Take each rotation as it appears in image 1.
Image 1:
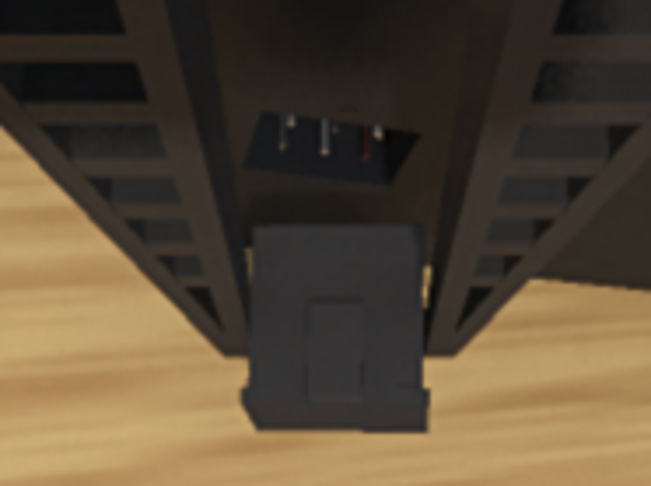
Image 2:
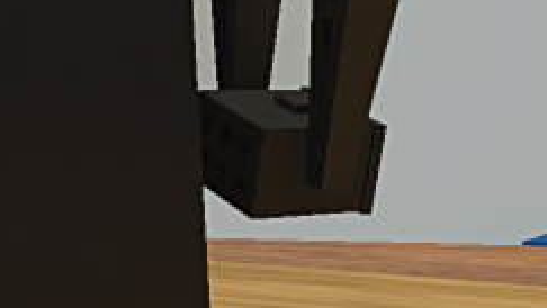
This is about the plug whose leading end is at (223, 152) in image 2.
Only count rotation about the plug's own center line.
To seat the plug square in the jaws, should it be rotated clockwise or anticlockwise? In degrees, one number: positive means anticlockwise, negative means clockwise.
-3.5
